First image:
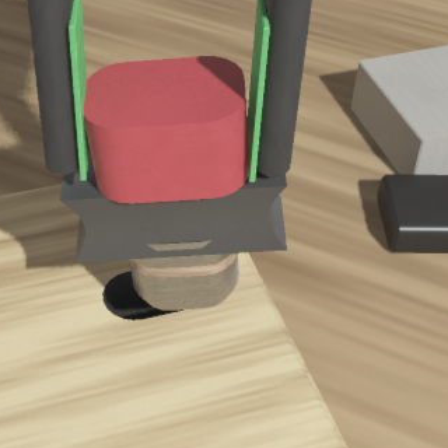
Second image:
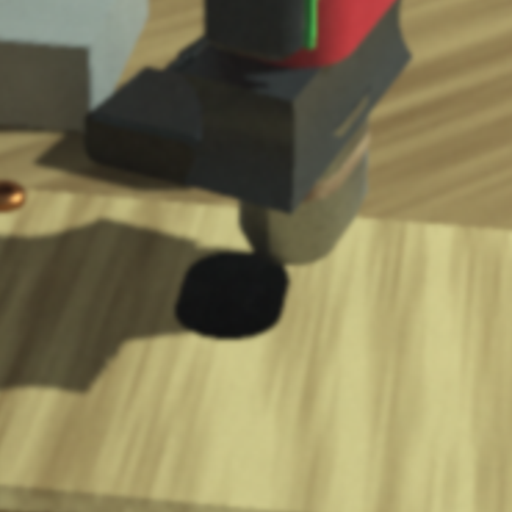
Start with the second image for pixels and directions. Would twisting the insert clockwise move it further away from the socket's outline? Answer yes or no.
Yes
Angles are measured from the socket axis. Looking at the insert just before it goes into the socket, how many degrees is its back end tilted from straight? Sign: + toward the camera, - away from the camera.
+6°
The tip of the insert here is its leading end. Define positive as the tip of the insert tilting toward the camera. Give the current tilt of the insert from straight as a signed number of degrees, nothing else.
-6
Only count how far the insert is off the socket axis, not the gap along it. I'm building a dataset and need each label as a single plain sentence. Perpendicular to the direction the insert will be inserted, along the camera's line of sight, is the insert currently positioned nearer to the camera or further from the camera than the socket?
It is positioned further from the camera.
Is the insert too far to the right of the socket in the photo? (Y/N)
Y
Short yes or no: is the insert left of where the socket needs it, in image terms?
No
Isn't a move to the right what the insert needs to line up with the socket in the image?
No
